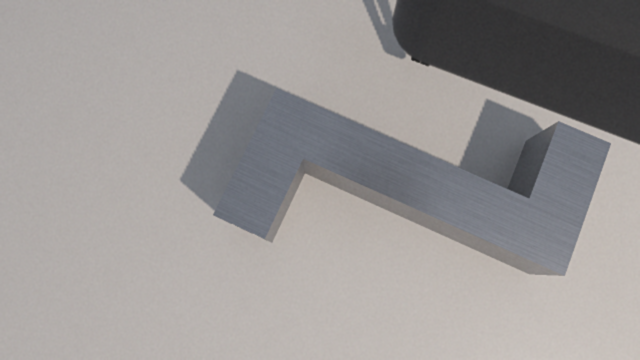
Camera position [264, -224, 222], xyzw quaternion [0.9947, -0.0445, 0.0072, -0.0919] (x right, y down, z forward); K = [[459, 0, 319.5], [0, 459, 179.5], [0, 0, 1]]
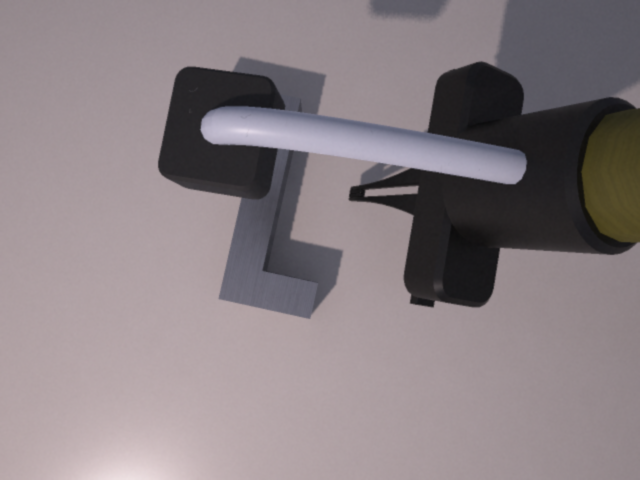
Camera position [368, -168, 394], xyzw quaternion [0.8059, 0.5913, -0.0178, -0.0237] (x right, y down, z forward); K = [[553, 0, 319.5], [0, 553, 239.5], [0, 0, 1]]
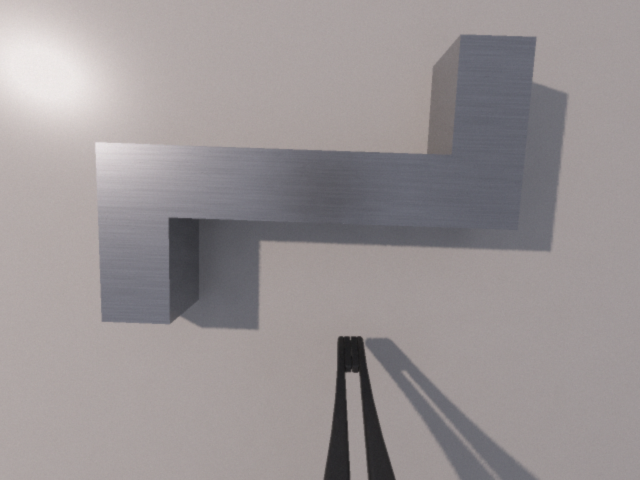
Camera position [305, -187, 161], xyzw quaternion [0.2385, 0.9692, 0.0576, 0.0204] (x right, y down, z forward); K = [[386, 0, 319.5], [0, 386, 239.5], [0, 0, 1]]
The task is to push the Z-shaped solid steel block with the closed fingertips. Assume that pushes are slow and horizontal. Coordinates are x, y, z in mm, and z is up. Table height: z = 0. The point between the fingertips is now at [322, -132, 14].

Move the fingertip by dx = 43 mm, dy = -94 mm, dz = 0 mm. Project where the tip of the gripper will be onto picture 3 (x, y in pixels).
[136, 177]

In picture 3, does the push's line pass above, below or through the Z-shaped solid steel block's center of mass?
Below it

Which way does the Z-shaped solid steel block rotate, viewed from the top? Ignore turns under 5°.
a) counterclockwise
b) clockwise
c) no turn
b

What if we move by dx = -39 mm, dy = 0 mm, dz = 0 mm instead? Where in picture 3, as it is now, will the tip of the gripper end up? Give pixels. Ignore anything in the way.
[438, 294]

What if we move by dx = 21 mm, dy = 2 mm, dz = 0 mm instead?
[306, 366]
